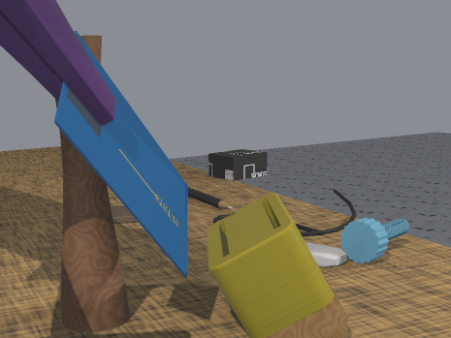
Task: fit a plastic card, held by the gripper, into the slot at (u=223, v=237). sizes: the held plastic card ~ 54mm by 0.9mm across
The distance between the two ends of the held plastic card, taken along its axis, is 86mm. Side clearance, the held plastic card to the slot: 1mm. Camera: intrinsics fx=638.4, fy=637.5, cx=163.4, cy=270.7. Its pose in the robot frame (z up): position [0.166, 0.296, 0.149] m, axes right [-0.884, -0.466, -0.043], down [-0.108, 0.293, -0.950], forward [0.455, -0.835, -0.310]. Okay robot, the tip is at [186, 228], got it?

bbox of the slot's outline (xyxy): [218, 220, 229, 257]
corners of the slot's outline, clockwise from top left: [218, 223], [223, 220], [229, 253], [223, 257]
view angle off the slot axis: 76 deg
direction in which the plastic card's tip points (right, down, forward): [0.50, 0.57, 0.65]
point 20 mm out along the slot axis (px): [200, 198]
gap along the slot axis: 13.3 mm
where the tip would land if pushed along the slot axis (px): [202, 254]
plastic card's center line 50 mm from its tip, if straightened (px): [124, 125]
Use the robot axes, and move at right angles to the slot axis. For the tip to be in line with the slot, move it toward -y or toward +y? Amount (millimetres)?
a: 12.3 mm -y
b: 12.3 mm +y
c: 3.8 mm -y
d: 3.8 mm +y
a
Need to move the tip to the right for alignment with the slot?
yes
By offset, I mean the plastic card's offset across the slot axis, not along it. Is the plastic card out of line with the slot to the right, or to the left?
left
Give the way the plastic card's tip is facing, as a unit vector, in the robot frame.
[-0.20, -0.61, -0.77]
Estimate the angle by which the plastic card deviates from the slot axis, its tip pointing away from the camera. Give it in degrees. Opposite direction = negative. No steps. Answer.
+28
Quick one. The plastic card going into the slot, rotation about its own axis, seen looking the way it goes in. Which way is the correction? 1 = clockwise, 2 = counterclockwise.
2
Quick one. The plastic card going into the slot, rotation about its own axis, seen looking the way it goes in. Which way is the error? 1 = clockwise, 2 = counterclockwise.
1
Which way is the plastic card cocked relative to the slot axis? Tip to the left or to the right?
right
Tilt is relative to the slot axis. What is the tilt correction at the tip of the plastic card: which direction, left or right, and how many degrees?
Left, 5°
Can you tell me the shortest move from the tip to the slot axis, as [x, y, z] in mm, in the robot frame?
[-4.8, -12.3, 5.1]
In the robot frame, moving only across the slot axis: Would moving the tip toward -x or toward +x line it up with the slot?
-x
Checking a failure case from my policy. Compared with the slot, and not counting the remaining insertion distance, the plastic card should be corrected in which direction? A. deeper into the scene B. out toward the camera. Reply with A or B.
A
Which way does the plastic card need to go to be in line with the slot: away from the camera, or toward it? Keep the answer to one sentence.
It needs to go away from the camera.
